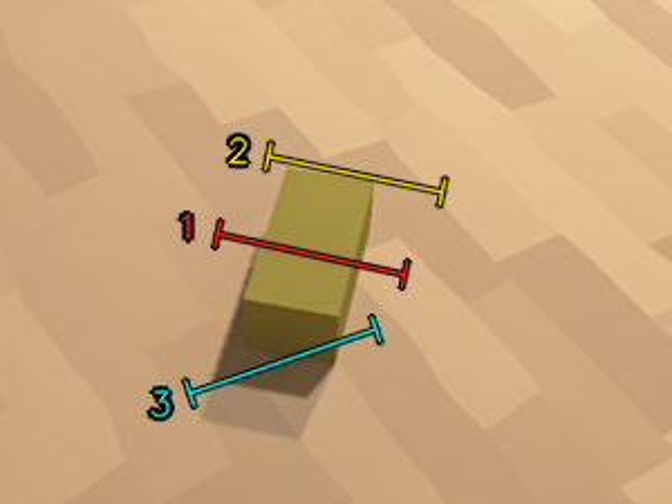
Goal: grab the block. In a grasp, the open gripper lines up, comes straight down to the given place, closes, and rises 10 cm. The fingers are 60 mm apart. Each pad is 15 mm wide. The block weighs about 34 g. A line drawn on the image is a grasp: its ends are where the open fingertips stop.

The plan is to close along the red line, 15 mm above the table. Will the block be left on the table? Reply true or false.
false
